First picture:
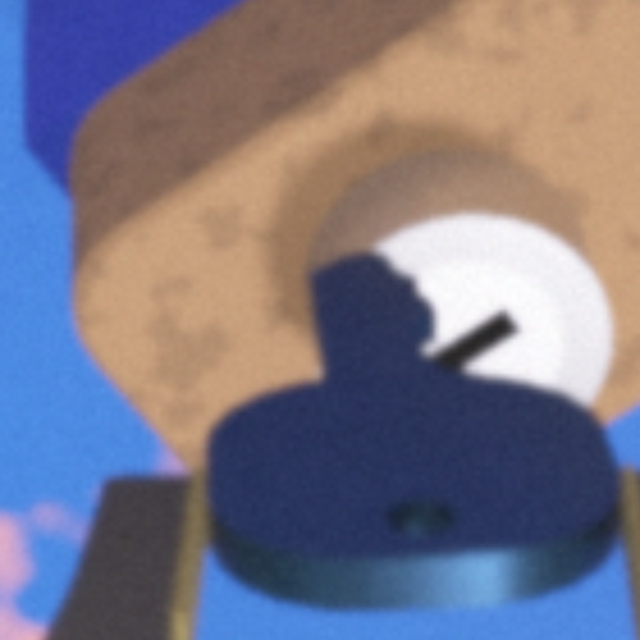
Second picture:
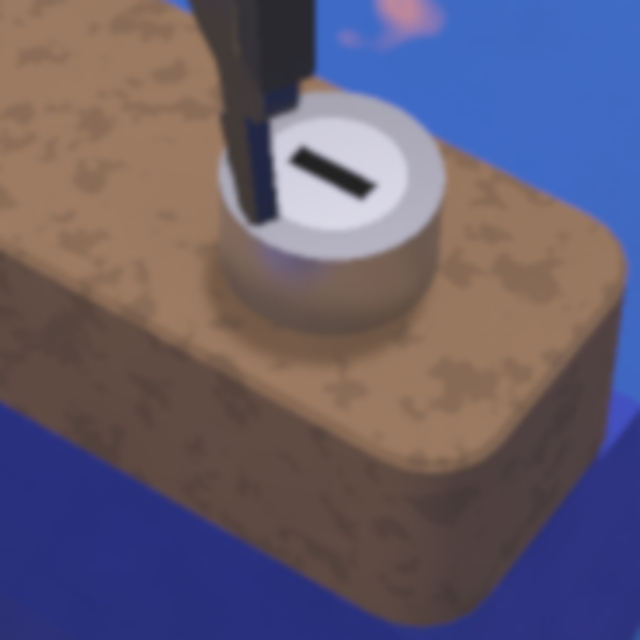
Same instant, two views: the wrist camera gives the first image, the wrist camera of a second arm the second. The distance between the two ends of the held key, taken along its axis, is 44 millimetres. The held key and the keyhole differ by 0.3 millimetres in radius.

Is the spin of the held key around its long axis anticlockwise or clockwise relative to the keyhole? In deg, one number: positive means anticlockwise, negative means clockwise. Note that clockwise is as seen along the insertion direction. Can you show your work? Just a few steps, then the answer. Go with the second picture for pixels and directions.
Across its tip, its midline runs from [242, 215] to [265, 206]
Matched to the keyhole, that would run from [247, 219] to [261, 202]
So it's rolled about 33° clockwise
Answer: -33
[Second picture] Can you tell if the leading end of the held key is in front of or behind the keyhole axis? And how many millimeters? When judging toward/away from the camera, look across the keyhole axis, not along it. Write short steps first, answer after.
The second picture: tip at [254, 211], keyhole at [332, 173]
The first picture: tip at [367, 267], keyhole at [463, 349]
Let g be the gap along the axis, d the offset away from the second picture's camera, and s the offset to the right in the second picture
s ≈ -7.1 mm
In the second picture it looks -3.7 mm out along the axis: 0.67 g + 0.74 d + 0.01 s = -3.7
In the first picture it looks -5.0 mm across the axis (right is positive): 0.81 d - 0.59 s = -5.0
Solving: g = 7.1 mm, d = -11.3 mm
Answer: 11.3 mm in front
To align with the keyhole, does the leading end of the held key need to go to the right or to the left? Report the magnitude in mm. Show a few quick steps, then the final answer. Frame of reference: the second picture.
Tip at [254, 211], keyhole at [332, 173]
Gap along the axis ≈ 7.2 mm
Pushed straight in, it lands at [253, 262]
Its miss has a component of 76.3 px to the left
Scale that way ≈ 10.67 px/mm
Offset = 76.3 / 10.67 = 7.2 mm
Answer: 7.2 mm right
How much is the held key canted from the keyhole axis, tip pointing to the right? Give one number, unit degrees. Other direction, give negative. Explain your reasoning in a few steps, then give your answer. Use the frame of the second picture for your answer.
Tip at [254, 211]
20 mm back along its center line: [237, 67]
If it were straight, that would be at [256, 58]
The difference has a component of 18.4 px to the left
At about 11.5 px/mm, that's 18.4 / 11.5 = 1.6 mm
Its rear end leans asin(1.6 / 20) = 5° that way, so its tip points to the right
Answer: +5
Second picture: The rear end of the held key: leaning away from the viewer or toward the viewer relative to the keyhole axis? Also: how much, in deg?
3 degrees toward
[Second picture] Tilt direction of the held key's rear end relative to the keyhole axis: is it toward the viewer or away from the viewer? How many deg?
3 degrees toward
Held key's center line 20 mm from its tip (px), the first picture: [391, 393]
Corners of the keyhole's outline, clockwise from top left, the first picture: [402, 368], [505, 303], [525, 331], [423, 395]
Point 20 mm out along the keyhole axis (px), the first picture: [500, 499]
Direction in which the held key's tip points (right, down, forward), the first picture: [-0.05, -0.48, 0.88]
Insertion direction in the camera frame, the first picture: [-0.07, -0.56, 0.82]
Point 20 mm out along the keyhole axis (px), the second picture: [337, 25]
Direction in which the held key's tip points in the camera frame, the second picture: [0.05, 0.68, 0.73]
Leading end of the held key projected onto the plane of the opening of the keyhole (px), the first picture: [357, 218]
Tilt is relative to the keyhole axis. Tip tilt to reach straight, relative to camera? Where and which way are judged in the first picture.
6° toward the camera.
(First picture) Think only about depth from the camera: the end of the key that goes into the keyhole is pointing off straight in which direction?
Away from the camera
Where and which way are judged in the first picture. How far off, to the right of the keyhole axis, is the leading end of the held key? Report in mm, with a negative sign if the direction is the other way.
-5.3
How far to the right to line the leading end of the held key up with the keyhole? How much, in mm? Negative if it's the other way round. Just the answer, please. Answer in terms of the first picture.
+5.3
